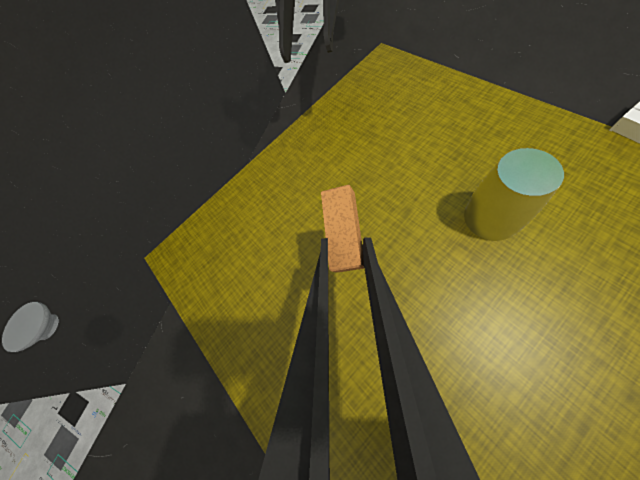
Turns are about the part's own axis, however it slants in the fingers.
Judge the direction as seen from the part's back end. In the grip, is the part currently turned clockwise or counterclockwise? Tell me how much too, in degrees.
counterclockwise, 19.3°

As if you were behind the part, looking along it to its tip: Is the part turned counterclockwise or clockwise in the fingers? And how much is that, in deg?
counterclockwise, 19.3°

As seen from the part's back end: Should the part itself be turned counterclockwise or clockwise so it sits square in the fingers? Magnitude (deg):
clockwise, 19.3°

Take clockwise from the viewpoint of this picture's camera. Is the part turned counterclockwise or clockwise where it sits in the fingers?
counterclockwise
